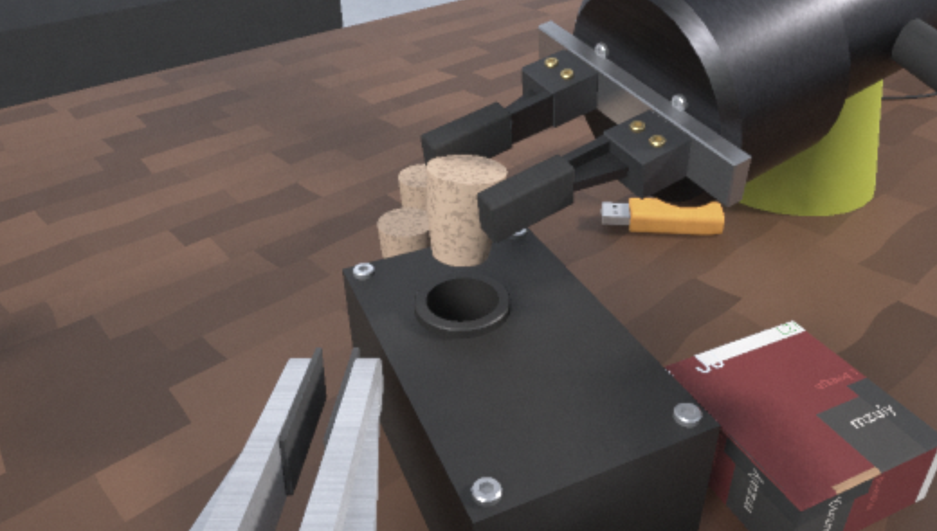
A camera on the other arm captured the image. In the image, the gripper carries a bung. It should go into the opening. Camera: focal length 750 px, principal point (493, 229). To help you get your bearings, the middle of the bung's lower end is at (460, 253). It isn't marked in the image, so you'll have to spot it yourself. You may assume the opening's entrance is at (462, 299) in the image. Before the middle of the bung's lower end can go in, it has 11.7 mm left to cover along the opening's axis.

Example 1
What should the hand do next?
Tilt the bung's back end 6° left and 5° toward the camera, pivoting on its lower end. Move the bung 6.1 mm toward the camera. Then guide it straight in.
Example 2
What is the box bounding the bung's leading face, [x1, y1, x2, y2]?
[432, 240, 488, 266]
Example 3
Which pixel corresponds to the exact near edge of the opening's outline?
(463, 321)
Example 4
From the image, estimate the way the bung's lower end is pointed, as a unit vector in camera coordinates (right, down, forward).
[-0.09, 0.90, 0.43]
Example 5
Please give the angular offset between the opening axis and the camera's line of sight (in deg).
53
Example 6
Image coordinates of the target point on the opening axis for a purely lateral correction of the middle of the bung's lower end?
(461, 265)
